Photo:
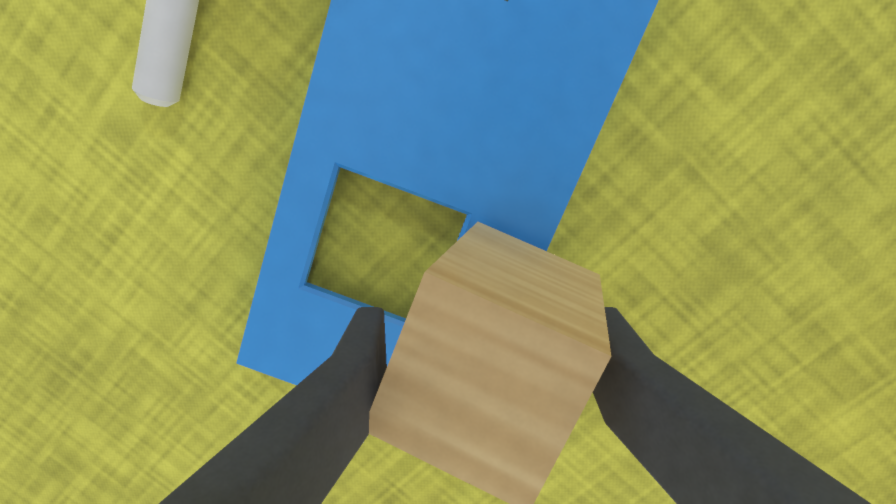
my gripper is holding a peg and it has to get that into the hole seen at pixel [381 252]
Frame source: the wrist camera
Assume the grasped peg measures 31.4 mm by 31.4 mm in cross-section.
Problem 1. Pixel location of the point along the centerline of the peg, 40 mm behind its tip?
x=487, y=372

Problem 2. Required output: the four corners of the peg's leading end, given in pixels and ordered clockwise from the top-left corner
x=477, y=221, x=599, y=274, x=545, y=384, x=432, y=331

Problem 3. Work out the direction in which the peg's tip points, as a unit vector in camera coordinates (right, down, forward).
[0.22, -0.21, 0.95]

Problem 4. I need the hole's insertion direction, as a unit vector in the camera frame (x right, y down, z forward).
[0.09, -0.32, 0.94]

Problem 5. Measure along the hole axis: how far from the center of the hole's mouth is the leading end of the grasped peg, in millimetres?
6 mm

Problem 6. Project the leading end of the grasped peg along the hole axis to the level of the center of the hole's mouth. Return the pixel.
x=511, y=295

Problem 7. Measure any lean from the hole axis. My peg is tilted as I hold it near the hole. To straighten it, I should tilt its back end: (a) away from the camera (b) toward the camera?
a

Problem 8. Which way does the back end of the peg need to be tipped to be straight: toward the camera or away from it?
The back end needs to be tipped away from the camera.

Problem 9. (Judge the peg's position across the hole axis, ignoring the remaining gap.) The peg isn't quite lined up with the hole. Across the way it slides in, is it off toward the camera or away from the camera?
away

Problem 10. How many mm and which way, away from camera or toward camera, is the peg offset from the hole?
2 mm away from the camera.

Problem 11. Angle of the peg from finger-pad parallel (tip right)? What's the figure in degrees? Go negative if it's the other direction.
13

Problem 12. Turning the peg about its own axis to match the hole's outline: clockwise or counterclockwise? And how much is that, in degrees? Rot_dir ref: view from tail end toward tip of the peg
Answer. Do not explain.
Counterclockwise, 1°

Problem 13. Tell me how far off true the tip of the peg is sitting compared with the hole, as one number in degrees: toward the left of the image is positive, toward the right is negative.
-9°

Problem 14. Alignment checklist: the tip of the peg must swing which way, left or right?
left

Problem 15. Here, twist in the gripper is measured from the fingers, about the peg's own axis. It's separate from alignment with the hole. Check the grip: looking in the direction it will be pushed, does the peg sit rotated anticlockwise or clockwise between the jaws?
It sits rotated clockwise between the jaws.

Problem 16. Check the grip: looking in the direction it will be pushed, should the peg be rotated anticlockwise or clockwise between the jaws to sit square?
It should be rotated anticlockwise between the jaws.
